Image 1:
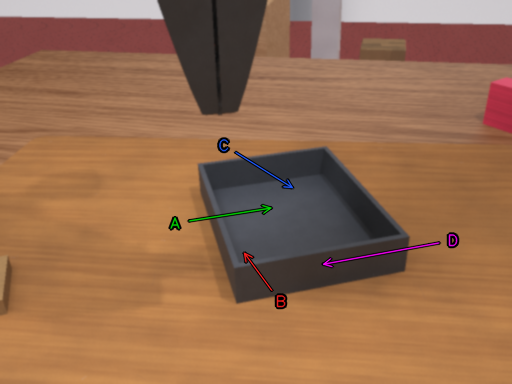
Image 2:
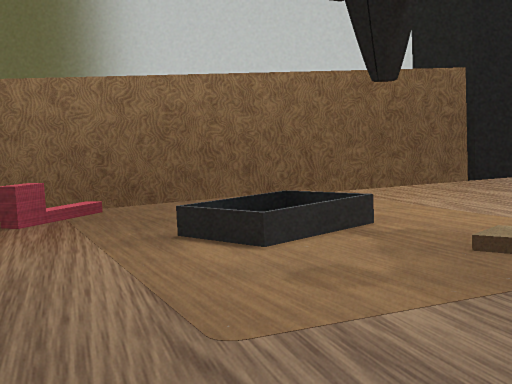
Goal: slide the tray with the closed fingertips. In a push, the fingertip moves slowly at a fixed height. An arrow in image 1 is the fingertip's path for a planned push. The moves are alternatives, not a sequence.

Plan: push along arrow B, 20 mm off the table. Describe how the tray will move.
It slides, and turns clockwise by about 15° (seen from above).

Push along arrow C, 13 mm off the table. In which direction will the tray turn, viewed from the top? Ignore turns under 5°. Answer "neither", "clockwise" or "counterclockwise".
clockwise
